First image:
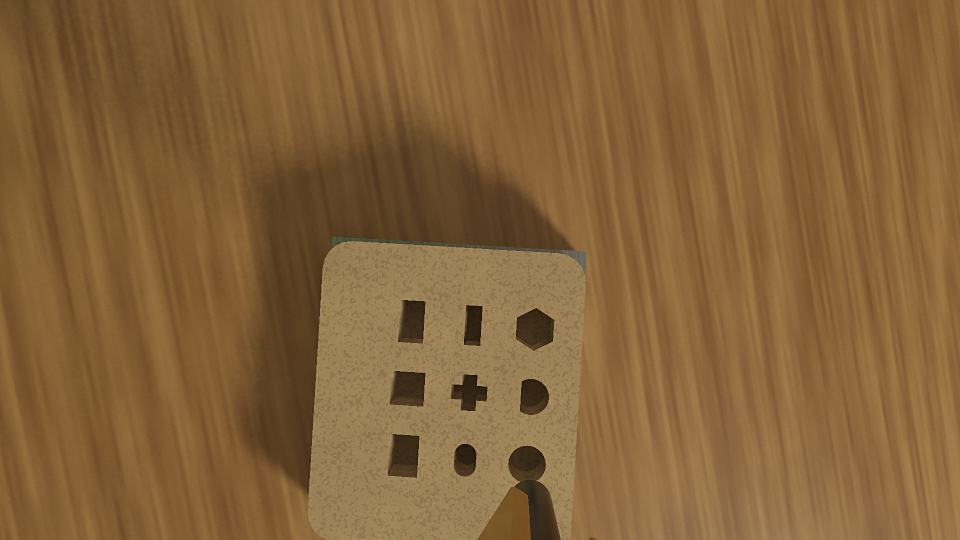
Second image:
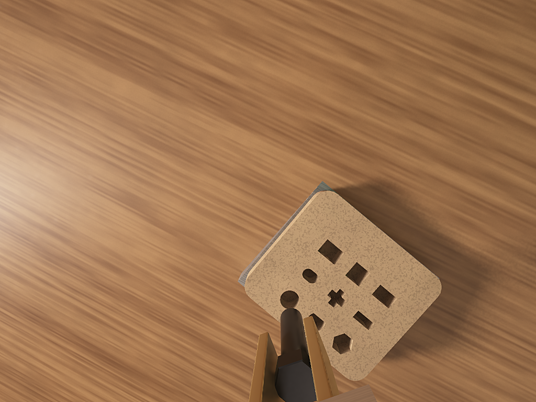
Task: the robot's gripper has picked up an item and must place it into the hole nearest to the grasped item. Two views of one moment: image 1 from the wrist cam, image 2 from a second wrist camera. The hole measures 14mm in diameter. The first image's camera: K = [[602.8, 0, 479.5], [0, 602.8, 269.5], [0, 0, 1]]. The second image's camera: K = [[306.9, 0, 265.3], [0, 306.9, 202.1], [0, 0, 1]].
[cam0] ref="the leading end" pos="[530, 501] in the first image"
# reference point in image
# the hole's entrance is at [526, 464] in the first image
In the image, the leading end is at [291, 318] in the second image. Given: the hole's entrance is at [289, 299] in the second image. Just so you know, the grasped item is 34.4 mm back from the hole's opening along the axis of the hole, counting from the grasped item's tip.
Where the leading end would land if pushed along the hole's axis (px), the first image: [525, 466]
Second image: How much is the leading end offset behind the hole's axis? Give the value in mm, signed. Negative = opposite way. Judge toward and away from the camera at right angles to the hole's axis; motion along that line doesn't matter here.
-1
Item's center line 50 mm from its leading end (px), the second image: [296, 365]
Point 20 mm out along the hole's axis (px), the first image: [529, 483]
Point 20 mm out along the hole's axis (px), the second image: [290, 310]
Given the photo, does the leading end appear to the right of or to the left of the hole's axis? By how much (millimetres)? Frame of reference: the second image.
0 mm
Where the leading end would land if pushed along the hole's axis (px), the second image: [289, 298]
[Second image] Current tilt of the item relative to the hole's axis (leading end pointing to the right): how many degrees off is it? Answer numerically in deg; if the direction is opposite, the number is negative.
0
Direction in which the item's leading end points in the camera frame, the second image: [0.04, -0.05, 1.00]
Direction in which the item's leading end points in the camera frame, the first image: [0.03, 0.01, 1.00]
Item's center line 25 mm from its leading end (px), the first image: [534, 535]
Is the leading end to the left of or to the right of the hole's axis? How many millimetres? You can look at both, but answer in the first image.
Left, 1 mm
